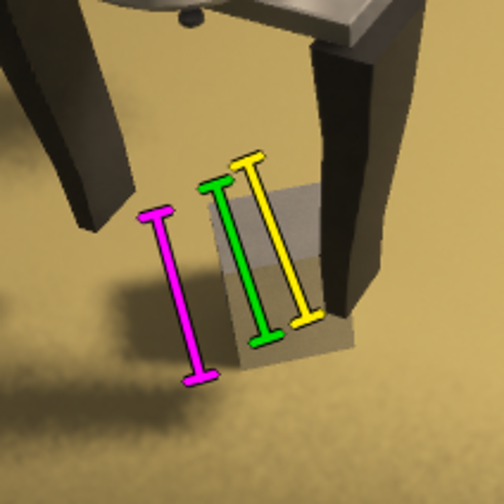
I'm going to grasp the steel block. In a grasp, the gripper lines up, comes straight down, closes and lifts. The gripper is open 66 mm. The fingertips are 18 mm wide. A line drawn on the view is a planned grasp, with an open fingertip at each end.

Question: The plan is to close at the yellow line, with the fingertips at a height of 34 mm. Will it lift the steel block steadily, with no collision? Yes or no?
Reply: Yes
